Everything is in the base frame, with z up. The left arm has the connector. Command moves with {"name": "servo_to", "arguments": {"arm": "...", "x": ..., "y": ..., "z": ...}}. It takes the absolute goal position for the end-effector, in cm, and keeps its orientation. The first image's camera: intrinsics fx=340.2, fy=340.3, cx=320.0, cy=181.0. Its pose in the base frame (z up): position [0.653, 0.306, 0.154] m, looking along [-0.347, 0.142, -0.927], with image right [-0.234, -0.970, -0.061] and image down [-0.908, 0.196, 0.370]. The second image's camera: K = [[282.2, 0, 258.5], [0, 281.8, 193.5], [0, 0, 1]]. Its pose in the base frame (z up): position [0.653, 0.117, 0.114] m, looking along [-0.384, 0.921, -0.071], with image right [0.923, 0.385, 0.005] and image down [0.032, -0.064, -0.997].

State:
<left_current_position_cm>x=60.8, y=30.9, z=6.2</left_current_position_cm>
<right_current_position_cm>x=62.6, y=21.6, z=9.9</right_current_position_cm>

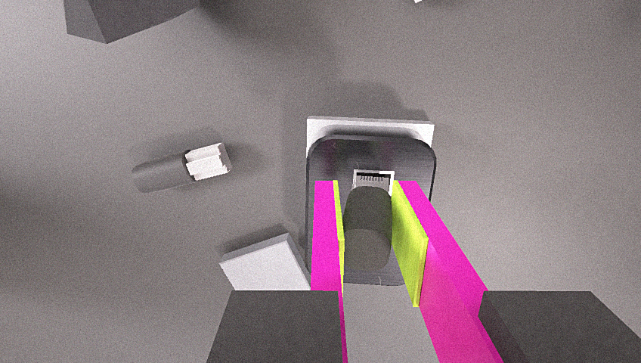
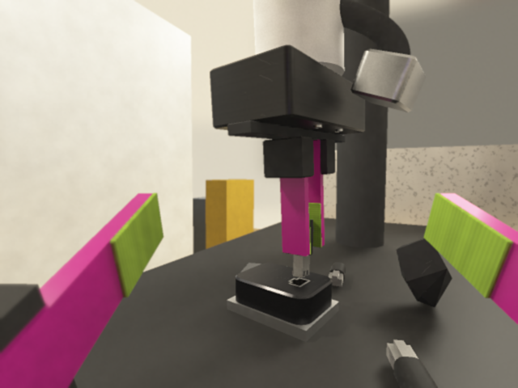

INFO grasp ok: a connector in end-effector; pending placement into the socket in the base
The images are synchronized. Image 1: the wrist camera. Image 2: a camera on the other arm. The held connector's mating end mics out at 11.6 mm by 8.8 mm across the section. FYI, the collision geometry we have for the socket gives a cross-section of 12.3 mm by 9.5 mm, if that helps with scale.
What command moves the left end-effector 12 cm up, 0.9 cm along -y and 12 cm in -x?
{"name": "servo_to", "arguments": {"arm": "left", "x": 48.8, "y": 30.0, "z": 18.2}}
